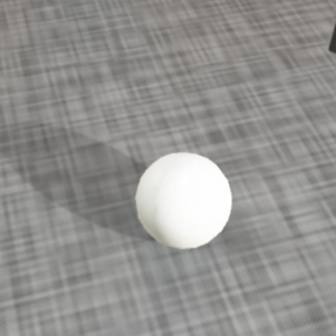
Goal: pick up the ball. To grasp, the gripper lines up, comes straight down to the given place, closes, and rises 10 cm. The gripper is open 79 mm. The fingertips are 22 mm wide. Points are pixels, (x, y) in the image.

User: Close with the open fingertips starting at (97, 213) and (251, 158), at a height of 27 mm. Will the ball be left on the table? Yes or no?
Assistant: No
